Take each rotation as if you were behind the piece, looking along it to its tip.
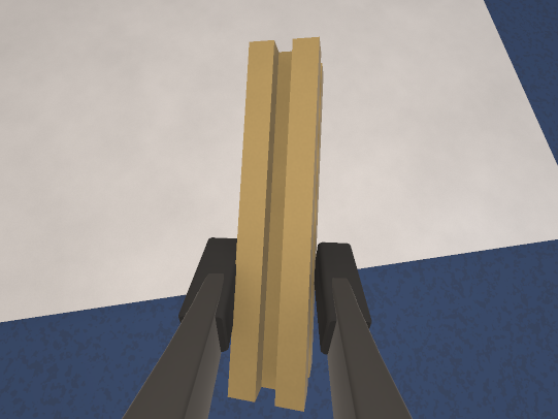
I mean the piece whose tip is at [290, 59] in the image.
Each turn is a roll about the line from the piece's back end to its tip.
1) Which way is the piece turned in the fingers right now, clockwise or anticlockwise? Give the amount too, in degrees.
12° anticlockwise
